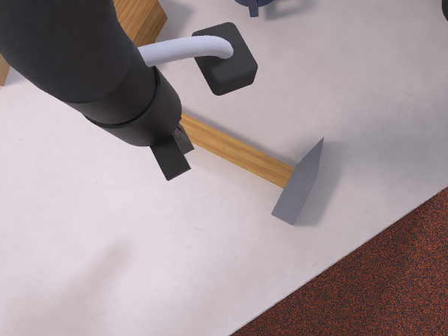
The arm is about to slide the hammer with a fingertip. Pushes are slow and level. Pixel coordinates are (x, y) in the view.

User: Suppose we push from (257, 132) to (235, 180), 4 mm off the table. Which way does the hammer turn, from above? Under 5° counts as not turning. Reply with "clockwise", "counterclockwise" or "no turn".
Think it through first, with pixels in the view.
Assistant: In the view, it goes mostly down.
The center of mass is at (290, 182).
The push's line passes left of the center of mass.
Pushing down, left of the center of mass, turns it counterclockwise.
Answer: counterclockwise
